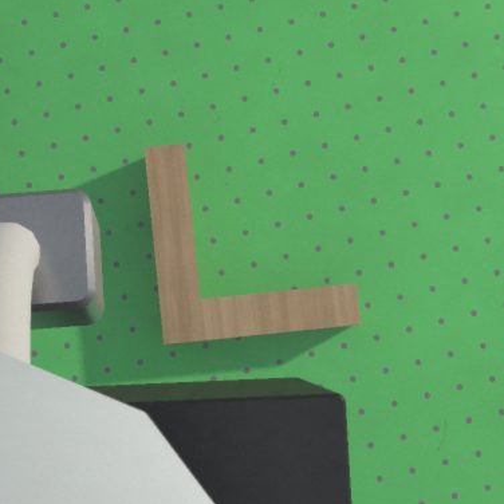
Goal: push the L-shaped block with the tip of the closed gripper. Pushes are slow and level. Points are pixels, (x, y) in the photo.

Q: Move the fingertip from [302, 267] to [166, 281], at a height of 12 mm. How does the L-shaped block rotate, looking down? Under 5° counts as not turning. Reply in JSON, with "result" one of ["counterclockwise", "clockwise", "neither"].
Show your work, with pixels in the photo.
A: In the photo, it goes mostly left.
The center of mass is at [219, 274].
The push's line passes through the center of mass.
Pushing left, through the center of mass, slides it with almost no turn.
Answer: {"result": "neither"}
